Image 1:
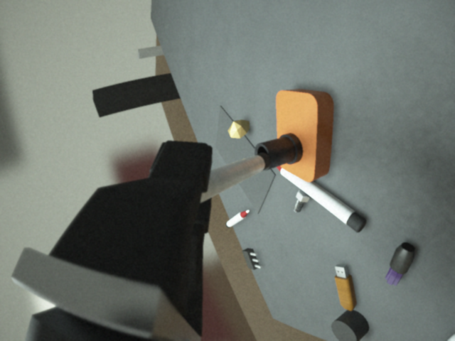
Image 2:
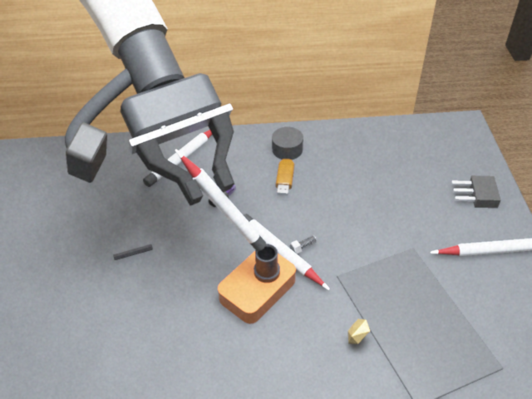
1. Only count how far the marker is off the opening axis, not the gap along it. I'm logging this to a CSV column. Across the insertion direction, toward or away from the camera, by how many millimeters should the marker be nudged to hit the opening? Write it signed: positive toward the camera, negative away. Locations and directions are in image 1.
-5.7
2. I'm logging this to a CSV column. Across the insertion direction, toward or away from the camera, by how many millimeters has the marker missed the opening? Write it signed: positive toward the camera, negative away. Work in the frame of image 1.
5.7
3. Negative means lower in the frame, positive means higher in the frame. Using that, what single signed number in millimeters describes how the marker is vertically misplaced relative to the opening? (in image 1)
-3.1 mm
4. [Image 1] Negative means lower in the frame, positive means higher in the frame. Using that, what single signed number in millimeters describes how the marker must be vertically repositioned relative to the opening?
+3.1 mm
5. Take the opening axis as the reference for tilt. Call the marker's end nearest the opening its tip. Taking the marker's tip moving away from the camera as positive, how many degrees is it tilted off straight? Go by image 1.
35°
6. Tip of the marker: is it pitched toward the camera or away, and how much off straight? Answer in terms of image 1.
Away, 35°
